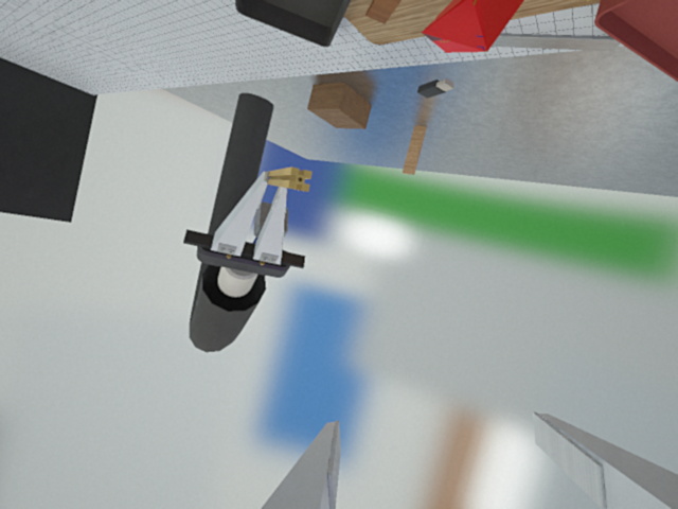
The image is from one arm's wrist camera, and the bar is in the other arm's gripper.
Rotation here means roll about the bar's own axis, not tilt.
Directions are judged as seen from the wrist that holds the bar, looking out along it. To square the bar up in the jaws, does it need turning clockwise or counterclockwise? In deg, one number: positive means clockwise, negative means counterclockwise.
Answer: -5
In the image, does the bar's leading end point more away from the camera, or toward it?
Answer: toward
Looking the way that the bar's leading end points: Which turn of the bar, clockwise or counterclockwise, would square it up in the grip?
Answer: counterclockwise
